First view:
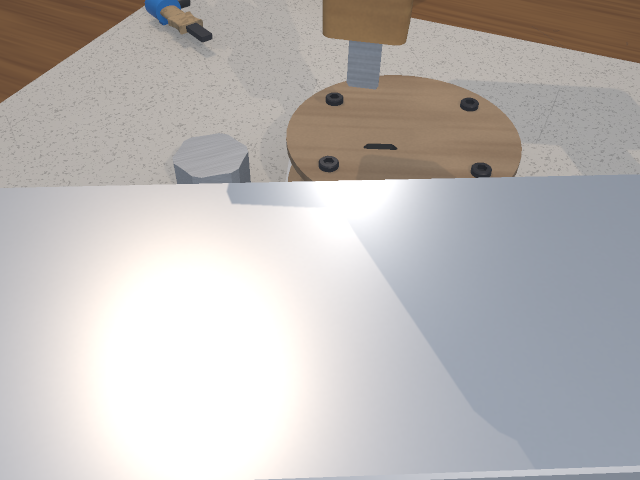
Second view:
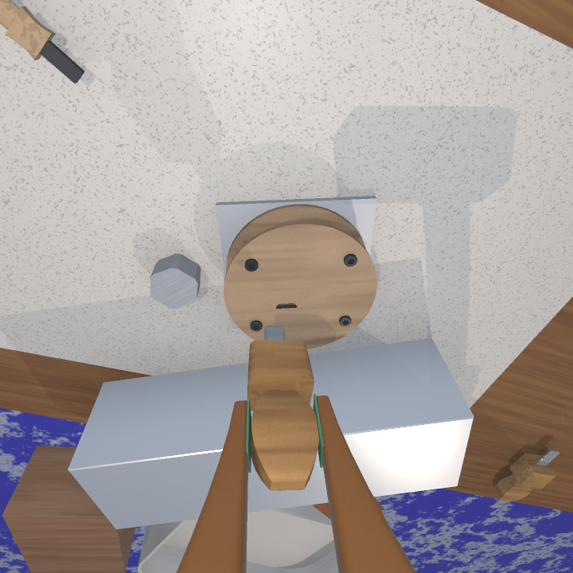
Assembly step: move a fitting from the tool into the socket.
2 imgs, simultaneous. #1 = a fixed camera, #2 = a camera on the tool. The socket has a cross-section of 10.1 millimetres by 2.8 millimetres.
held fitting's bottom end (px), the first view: (362, 86)
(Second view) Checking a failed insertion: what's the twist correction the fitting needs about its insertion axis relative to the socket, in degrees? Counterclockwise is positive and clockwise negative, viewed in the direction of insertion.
7°
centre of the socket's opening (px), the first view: (380, 146)
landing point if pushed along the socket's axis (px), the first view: (359, 139)
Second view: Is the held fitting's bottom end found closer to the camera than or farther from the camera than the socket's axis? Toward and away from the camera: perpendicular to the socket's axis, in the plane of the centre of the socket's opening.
closer
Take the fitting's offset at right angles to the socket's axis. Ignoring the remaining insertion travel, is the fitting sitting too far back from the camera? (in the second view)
No.
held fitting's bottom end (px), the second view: (274, 326)
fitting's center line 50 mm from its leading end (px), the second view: (283, 427)
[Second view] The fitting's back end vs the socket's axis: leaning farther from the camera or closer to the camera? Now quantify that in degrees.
0°
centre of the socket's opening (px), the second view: (286, 305)
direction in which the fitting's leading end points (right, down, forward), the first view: [-0.02, 0.72, 0.69]
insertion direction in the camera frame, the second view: [-0.06, -0.57, 0.82]
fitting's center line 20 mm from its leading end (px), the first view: (367, 18)
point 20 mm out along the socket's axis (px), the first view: (385, 87)
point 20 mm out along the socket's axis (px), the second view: (289, 334)
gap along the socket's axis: 18.0 mm
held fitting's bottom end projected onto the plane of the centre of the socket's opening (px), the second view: (272, 301)
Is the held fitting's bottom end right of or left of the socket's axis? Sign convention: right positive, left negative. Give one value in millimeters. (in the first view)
-6.3
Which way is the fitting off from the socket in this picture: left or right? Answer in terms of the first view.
left
